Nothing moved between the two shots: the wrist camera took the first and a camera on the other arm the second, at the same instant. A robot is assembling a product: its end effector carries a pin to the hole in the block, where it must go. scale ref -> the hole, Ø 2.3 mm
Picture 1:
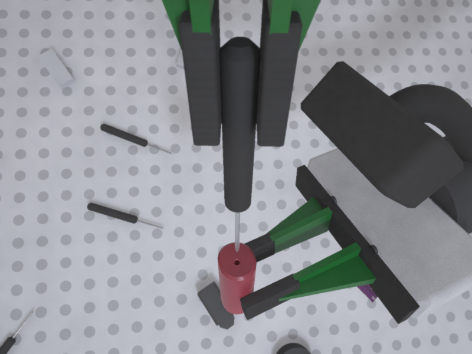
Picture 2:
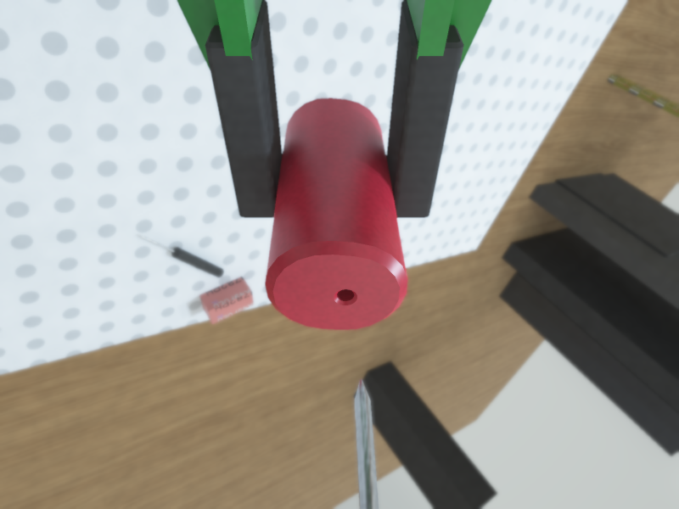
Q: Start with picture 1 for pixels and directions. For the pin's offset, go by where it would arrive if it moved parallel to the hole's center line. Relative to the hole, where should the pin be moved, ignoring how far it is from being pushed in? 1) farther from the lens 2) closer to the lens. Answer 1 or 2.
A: 1

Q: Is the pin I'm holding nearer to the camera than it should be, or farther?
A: It's nearer than it should be.

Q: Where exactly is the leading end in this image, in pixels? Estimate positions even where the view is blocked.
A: (237, 251)

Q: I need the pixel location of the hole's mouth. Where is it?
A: (237, 262)

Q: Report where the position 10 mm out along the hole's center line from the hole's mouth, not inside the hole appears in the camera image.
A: (237, 250)

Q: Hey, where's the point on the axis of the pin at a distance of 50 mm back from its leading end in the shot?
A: (238, 169)

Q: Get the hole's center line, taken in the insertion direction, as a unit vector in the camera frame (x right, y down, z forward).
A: [0.01, 0.66, 0.75]

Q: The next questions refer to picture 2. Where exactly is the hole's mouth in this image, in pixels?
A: (345, 297)

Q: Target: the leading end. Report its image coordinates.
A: (361, 379)

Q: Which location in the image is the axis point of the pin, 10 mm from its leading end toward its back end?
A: (366, 466)

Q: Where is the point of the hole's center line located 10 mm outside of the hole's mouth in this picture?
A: (347, 360)

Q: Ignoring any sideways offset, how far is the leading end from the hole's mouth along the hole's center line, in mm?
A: 12.1 mm

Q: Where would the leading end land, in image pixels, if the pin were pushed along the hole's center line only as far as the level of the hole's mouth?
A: (356, 301)

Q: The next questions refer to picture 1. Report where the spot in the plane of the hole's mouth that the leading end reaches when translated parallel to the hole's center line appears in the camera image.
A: (236, 265)
